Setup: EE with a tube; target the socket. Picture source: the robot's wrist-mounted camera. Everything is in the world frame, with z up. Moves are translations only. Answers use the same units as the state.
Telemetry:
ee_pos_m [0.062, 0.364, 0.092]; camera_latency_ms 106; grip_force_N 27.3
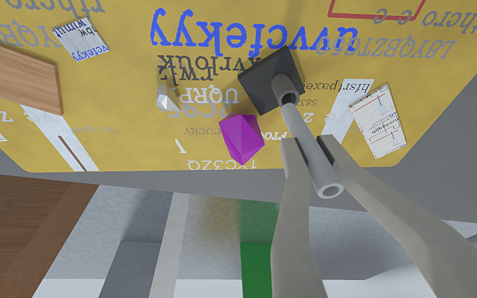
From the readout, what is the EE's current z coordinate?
0.092
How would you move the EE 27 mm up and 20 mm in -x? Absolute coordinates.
[0.042, 0.364, 0.119]
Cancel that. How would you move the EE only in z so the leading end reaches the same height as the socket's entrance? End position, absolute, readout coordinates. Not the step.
[0.062, 0.364, 0.080]
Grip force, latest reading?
27.3 N
